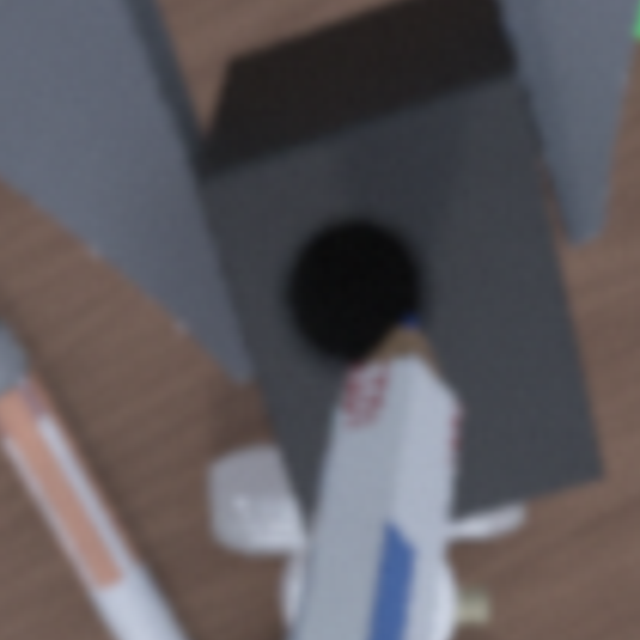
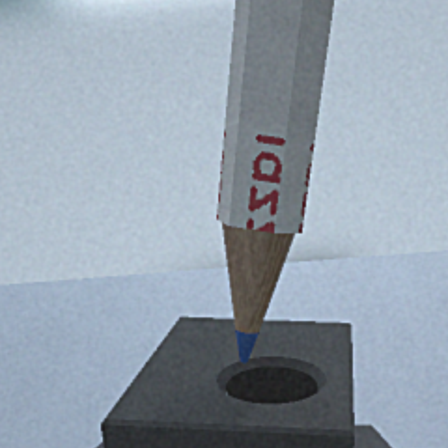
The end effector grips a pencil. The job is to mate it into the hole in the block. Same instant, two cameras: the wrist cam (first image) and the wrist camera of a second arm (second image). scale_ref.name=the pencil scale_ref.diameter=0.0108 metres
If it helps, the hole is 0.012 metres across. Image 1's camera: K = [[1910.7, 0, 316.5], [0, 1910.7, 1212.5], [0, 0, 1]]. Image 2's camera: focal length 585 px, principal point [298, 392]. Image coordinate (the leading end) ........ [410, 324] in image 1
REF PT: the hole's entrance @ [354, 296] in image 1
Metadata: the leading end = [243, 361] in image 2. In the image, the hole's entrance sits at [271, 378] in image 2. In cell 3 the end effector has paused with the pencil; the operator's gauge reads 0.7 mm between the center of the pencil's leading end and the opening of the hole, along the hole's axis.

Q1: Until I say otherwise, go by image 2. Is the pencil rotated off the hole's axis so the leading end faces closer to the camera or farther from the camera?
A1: Closer
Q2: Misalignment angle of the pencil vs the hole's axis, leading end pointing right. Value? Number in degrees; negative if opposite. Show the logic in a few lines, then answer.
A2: Leading end at [243, 361]
30 mm back along its center line: [271, 119]
If it were straight, that would be at [235, 116]
The difference has a component of 35.4 px right
At about 8.79 px/mm, that's 35.4 / 8.79 = 4.0 mm
Its tail end leans asin(4.0 / 30) = 8° that way, so its leading end points left
So: -8
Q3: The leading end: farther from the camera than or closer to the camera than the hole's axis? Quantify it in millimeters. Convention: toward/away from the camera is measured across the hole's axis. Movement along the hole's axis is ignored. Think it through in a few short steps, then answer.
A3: Image 2: leading end at [243, 361], hole at [271, 378]
Image 1: leading end at [410, 324], hole at [354, 296]
Let g be the gap along the axis, d the offset away from image 2's camera, and s the offset to the right in image 2
s ≈ -3.6 mm
In image 2 it looks 2.3 mm out along the axis: 0.9 g + 0.43 d + 0.01 s = 2.3
In image 1 it looks 2.2 mm out along the axis: 0.26 g + 0.87 d + 0.41 s = 2.2
Solving: g = 0.7 mm, d = 4.0 mm
So: Farther, 4.0 mm
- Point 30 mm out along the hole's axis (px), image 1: [353, 409]
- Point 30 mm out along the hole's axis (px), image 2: [269, 124]
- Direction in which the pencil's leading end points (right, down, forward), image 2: [-0.14, 0.92, 0.36]
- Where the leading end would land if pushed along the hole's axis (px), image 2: [244, 365]
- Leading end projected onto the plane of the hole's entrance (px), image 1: [410, 322]
